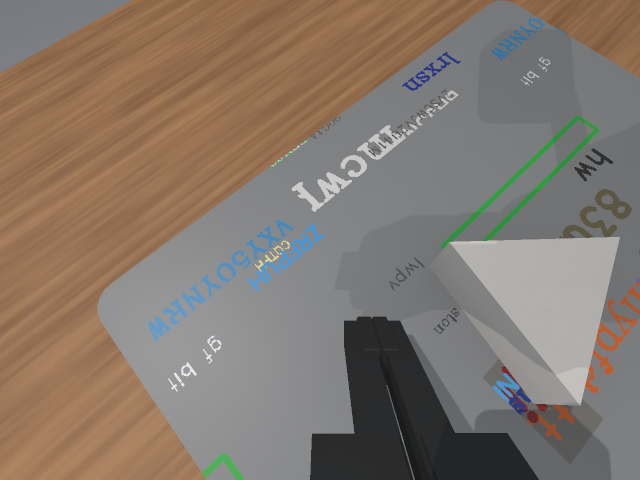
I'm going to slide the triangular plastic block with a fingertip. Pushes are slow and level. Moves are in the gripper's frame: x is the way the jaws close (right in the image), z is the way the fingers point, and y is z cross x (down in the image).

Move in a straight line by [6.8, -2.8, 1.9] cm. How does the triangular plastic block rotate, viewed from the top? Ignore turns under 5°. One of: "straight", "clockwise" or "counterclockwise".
clockwise
